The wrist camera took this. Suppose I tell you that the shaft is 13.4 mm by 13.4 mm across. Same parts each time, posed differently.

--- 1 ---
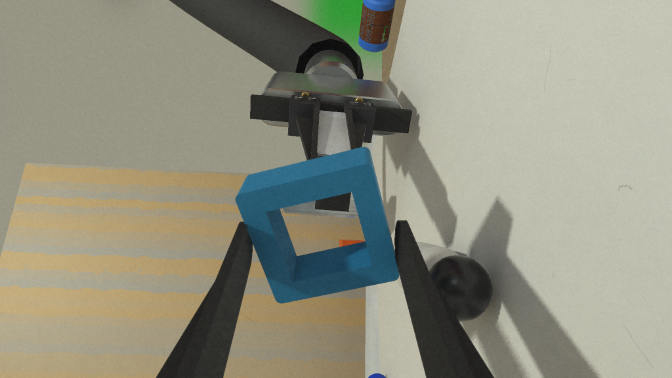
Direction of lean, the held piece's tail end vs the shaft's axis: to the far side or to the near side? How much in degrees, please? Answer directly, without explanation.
far side, 1°
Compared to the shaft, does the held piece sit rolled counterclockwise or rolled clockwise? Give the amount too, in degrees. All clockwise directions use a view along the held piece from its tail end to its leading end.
counterclockwise, 21°
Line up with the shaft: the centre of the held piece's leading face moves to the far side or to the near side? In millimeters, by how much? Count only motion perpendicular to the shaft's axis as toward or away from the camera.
far side, 8 mm
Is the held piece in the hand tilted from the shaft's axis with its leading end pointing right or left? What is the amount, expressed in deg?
right, 2°
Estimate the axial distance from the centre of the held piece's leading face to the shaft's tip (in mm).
30 mm

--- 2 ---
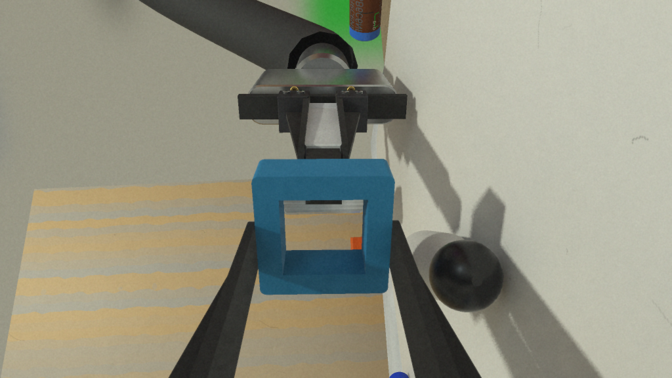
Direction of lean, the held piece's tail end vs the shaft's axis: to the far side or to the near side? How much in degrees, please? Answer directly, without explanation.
0°
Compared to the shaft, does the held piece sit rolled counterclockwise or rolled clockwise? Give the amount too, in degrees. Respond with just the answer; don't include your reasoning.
0°
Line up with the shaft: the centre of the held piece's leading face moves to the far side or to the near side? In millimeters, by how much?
0 mm
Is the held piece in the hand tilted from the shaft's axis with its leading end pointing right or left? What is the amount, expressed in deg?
0°
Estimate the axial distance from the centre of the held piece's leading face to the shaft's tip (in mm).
20 mm

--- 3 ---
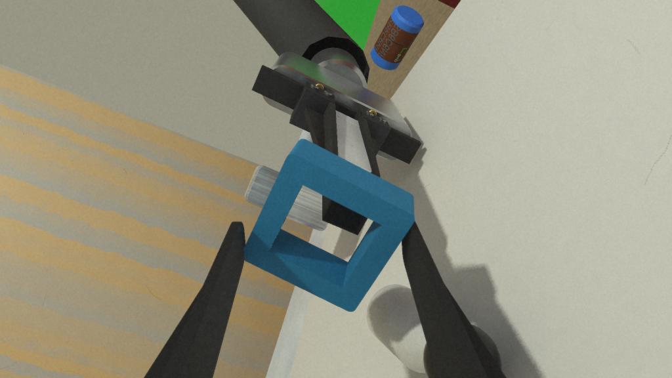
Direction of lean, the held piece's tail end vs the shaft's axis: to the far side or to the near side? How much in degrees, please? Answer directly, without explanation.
near side, 1°
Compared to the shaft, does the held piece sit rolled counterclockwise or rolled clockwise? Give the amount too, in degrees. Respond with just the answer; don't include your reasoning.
0°
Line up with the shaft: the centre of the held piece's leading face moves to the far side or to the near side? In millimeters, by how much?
far side, 2 mm
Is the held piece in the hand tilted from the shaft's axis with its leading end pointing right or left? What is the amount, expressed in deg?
right, 10°
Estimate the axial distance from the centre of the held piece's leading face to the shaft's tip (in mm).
4 mm

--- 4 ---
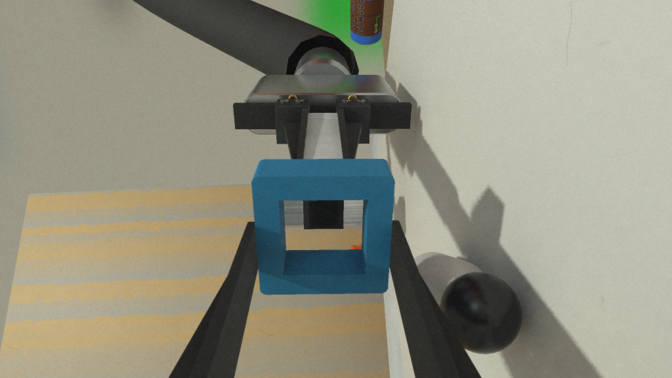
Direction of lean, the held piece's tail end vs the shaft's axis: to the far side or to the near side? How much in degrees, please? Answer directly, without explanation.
0°
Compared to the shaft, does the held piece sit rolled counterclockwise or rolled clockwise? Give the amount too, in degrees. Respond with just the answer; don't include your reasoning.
0°
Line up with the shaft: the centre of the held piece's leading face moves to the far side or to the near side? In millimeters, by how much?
far side, 2 mm
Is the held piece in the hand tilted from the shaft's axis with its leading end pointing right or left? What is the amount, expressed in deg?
0°
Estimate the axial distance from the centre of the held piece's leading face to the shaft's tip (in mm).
5 mm

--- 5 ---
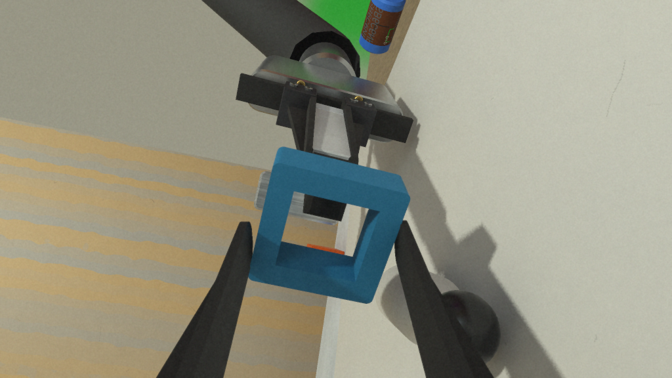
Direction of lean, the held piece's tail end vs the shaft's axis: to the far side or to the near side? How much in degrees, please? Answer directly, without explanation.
0°
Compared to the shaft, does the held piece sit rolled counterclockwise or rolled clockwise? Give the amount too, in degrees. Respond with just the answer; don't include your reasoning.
0°
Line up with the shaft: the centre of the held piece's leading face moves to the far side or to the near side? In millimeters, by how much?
near side, 2 mm
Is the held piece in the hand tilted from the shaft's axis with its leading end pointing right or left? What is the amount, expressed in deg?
0°
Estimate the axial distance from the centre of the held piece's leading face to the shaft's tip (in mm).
6 mm

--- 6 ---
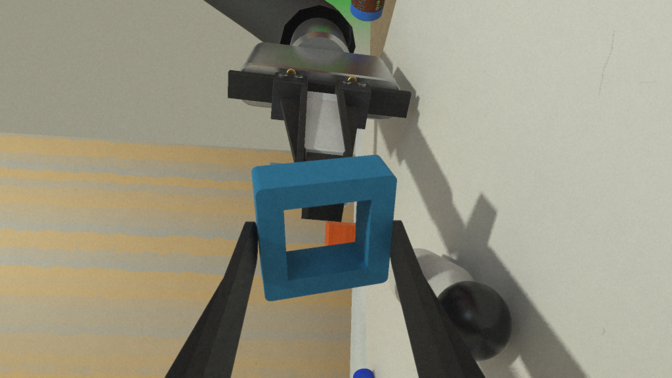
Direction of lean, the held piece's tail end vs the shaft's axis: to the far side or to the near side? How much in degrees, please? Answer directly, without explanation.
far side, 2°
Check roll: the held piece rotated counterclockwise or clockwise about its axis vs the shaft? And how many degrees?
counterclockwise, 7°
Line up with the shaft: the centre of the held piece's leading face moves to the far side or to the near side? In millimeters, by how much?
near side, 1 mm
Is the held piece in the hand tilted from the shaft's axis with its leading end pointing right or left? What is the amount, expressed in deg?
left, 11°
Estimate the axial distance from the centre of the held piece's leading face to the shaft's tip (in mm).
4 mm

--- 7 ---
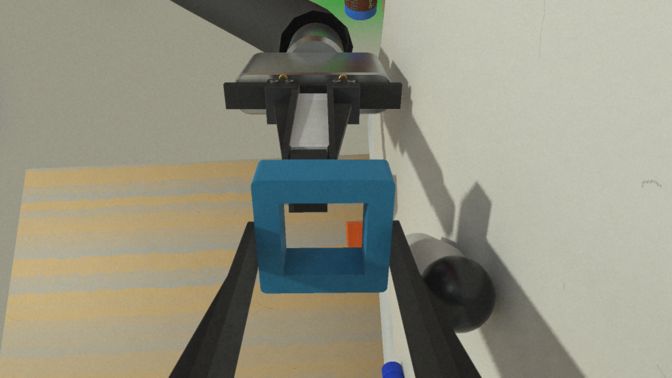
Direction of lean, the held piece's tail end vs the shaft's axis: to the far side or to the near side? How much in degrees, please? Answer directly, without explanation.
0°
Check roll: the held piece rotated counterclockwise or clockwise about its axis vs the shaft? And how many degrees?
0°
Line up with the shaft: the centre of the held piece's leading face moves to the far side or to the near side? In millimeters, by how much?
0 mm
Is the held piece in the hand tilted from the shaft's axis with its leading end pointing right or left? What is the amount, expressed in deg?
0°
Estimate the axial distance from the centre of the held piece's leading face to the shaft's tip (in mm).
11 mm

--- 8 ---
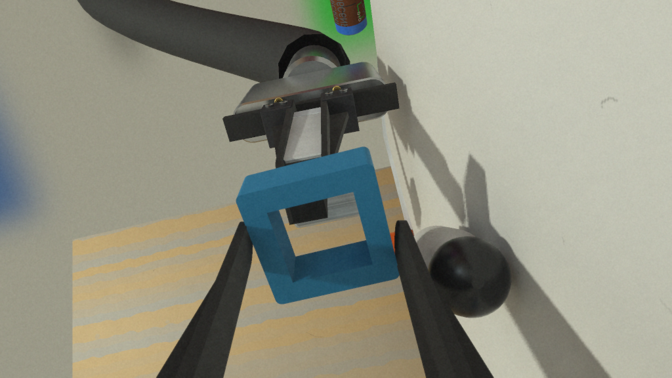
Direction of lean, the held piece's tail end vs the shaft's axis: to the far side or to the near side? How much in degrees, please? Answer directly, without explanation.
far side, 1°
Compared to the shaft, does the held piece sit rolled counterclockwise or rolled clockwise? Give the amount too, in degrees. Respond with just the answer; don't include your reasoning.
counterclockwise, 4°
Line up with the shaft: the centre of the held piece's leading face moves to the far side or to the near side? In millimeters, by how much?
far side, 1 mm
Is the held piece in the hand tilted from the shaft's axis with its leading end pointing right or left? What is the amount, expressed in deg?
0°
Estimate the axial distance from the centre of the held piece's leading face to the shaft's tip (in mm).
8 mm
